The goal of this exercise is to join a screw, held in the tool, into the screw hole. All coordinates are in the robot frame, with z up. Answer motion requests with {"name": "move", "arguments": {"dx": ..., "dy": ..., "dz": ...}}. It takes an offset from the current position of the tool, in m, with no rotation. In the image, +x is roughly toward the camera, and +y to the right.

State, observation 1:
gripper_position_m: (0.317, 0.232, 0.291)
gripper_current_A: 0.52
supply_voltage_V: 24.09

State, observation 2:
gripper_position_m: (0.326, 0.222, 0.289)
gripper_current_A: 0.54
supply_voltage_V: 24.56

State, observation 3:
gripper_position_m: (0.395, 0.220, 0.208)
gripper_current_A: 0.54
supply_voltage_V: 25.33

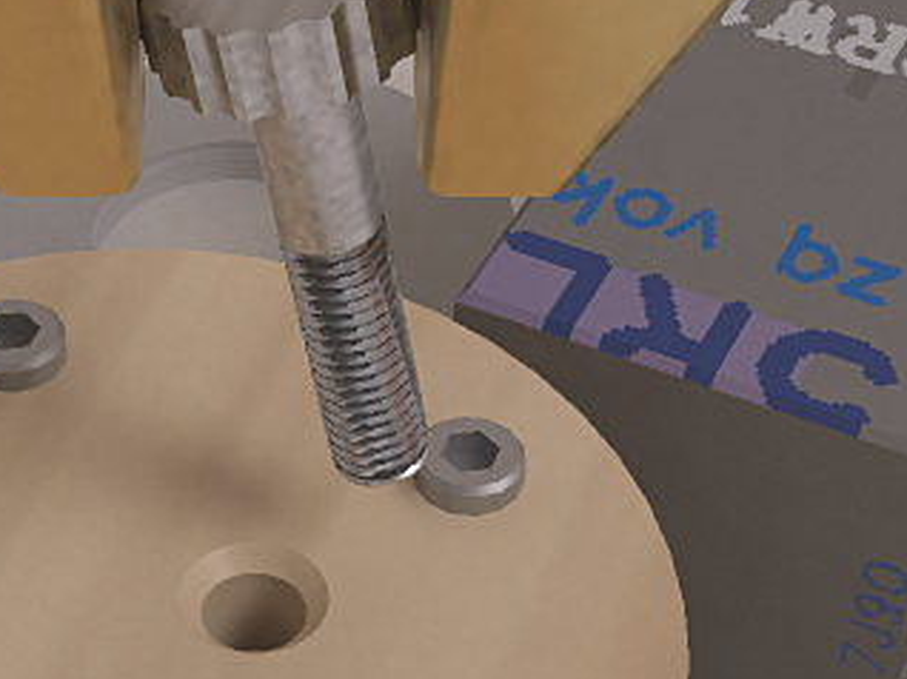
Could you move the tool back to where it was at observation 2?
{"name": "move", "arguments": {"dx": -0.069, "dy": 0.002, "dz": 0.081}}

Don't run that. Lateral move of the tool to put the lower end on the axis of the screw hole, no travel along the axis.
{"name": "move", "arguments": {"dx": 0.004, "dy": -0.006, "dz": 0.000}}
